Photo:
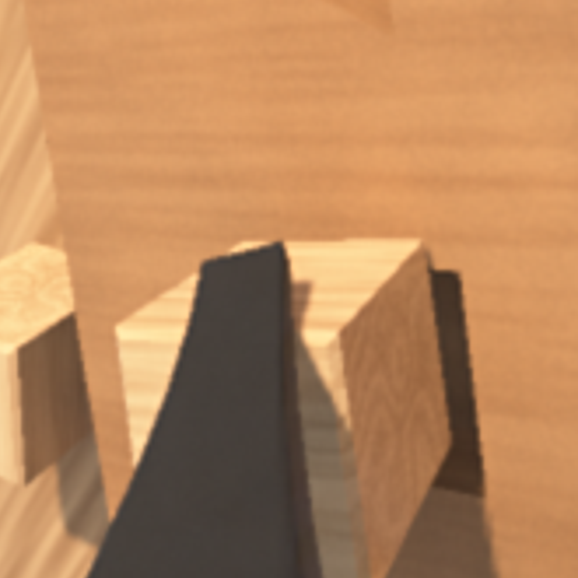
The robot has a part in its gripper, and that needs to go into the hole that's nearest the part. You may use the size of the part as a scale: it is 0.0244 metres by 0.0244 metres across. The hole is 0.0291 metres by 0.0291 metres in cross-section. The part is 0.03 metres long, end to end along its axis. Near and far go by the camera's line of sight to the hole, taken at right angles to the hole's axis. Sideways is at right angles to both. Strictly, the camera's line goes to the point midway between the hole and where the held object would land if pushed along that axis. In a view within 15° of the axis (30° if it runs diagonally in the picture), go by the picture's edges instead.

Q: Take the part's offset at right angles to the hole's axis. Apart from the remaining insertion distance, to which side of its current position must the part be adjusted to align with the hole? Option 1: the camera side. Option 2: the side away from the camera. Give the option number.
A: 2
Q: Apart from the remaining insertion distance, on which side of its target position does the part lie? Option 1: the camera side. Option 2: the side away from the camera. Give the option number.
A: 1
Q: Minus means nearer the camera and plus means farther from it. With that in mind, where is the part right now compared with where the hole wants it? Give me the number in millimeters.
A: -3.9 mm
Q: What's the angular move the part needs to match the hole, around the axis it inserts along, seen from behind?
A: 3 degrees clockwise
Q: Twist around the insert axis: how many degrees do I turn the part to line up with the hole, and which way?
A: 3°, clockwise
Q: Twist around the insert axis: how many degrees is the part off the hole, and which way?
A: 3°, counterclockwise
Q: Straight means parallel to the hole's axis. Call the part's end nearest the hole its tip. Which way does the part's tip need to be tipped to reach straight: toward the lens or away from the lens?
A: Toward the lens, by 8°.
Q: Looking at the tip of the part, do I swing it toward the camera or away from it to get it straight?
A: Toward
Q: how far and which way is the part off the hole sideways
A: 4.6 mm left
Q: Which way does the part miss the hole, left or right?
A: left
